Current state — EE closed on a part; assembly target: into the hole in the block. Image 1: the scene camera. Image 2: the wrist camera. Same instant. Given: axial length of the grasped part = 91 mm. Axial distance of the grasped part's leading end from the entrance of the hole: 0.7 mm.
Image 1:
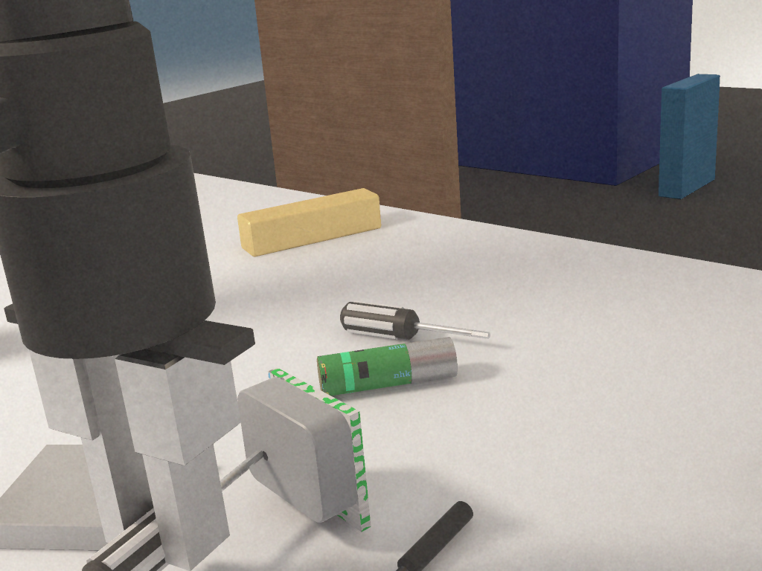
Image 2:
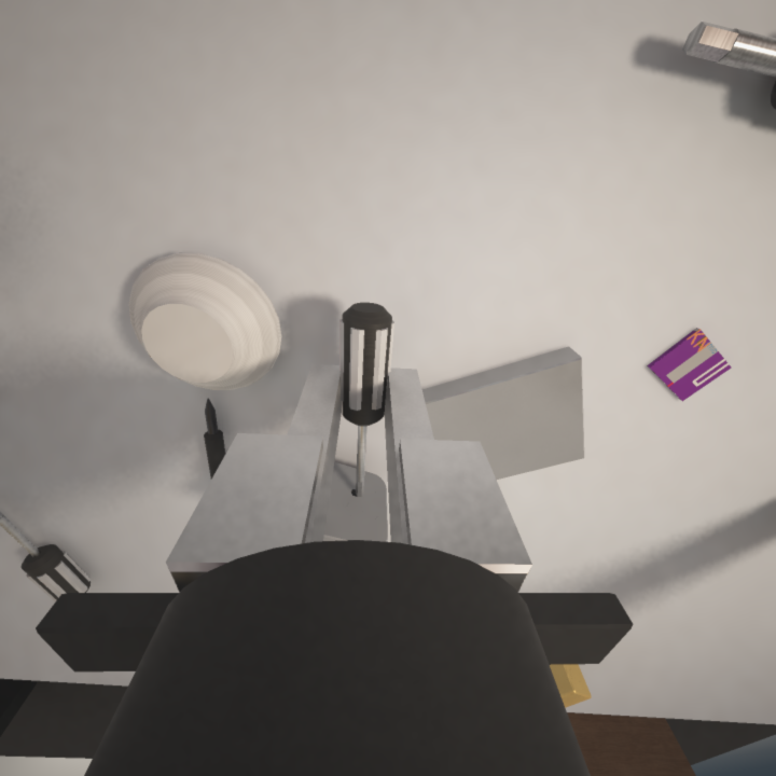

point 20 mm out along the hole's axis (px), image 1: (222, 475)
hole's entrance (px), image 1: (265, 455)
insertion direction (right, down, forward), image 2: [-0.41, 0.78, 0.47]
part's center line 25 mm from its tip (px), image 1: (221, 485)

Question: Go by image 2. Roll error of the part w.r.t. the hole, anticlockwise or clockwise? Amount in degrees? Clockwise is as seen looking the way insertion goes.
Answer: Can't tell exactly from this view: somewhere between 7° clockwise and 30° anticlockwise. A closer look or another angle would help.
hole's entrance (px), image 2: (355, 492)
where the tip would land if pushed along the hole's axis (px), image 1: (262, 452)
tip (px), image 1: (260, 453)
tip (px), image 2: (359, 494)
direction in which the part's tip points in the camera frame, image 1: [0.50, -0.36, 0.79]
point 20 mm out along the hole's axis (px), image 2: (371, 464)
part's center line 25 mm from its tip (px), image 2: (361, 454)

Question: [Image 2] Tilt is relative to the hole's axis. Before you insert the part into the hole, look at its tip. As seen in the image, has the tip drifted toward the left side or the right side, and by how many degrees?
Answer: The right side, 19 degrees

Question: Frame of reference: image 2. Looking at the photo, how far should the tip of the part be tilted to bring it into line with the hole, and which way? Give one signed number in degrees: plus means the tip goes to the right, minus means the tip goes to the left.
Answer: -19°

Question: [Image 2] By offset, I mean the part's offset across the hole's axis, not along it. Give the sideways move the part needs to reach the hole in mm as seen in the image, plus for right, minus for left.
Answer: -2.2 mm

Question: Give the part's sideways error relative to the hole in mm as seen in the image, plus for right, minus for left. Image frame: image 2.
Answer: +2.2 mm
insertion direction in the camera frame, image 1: [0.77, -0.29, 0.58]
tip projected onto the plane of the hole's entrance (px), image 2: (358, 495)
